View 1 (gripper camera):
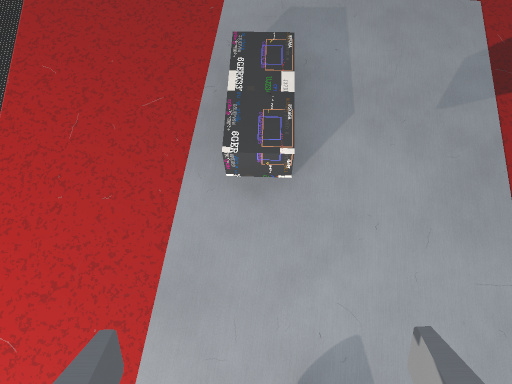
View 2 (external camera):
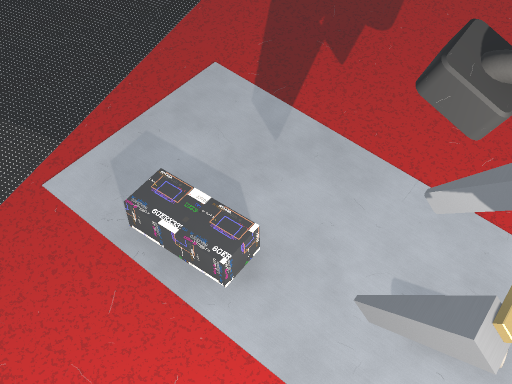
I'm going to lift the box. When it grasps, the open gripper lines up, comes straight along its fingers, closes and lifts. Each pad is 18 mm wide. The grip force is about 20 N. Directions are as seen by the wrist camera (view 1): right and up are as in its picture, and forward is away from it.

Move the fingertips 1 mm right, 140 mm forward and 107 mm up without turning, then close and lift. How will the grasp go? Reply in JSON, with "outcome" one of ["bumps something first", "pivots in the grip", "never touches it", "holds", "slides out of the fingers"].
{"outcome": "holds"}

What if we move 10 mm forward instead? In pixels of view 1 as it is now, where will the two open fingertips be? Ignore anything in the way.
[130, 336] and [398, 333]

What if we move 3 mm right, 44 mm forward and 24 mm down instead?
[163, 365] and [377, 363]

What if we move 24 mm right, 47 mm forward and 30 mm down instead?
[212, 375] and [423, 373]

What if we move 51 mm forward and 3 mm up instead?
[160, 295] and [365, 293]
